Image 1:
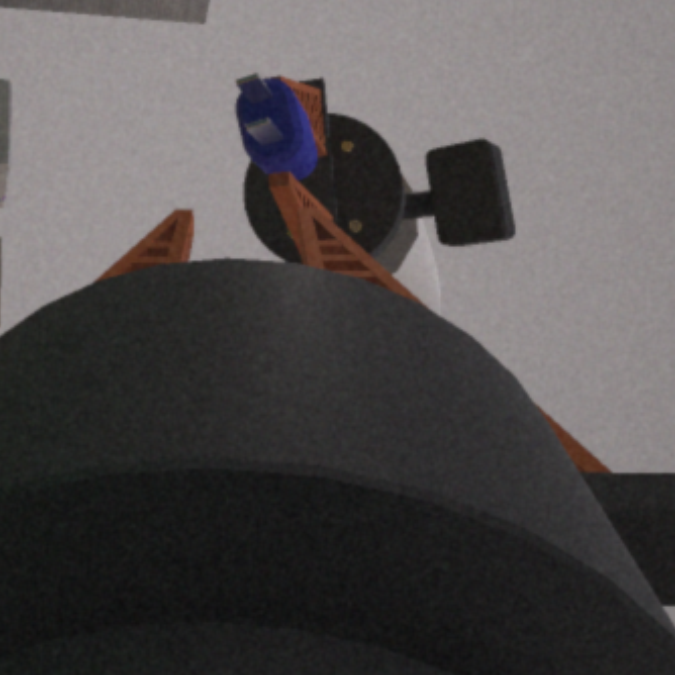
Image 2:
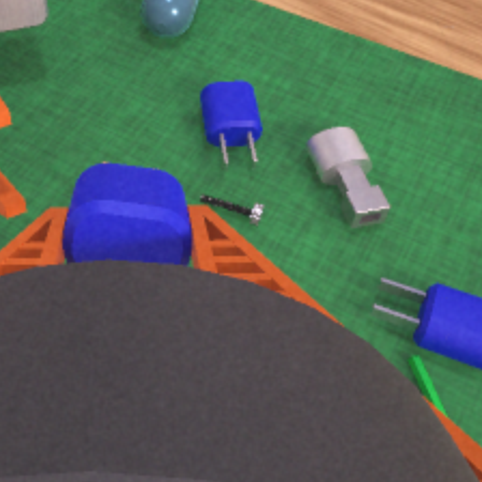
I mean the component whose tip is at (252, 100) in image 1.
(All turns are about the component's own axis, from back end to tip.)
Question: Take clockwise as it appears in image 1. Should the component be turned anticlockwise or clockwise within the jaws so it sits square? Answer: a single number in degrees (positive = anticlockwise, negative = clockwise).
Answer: -9.0
